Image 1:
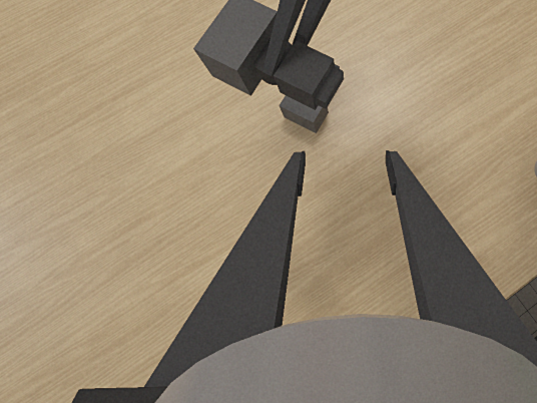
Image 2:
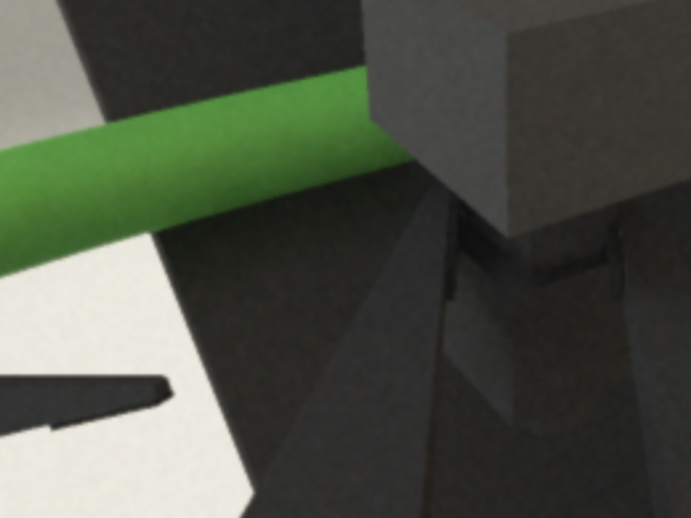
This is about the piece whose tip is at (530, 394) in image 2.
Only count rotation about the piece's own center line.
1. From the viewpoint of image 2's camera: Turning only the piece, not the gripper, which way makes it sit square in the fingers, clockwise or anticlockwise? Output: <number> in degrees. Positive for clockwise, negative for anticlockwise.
31
